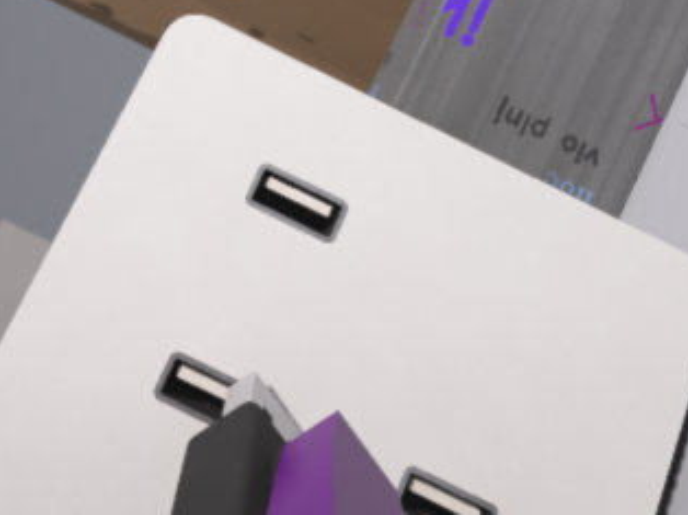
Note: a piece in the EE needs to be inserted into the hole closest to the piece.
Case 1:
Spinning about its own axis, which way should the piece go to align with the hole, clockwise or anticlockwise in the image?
It should go anticlockwise.

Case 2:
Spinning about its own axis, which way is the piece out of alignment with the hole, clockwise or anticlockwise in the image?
It's out clockwise.

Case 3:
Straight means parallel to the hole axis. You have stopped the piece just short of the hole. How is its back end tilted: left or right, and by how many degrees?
Left, 9°

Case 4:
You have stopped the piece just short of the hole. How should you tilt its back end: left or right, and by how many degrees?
Right, 9°

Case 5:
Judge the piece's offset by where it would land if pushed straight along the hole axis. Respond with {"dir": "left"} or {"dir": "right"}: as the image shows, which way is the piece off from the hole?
{"dir": "right"}

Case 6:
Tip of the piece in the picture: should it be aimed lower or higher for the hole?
lower

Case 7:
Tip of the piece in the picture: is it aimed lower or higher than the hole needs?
higher

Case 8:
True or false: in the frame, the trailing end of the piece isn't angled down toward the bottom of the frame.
False

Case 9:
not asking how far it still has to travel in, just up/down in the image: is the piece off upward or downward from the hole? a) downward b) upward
a

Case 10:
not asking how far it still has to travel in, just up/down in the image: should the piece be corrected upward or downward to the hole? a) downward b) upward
b
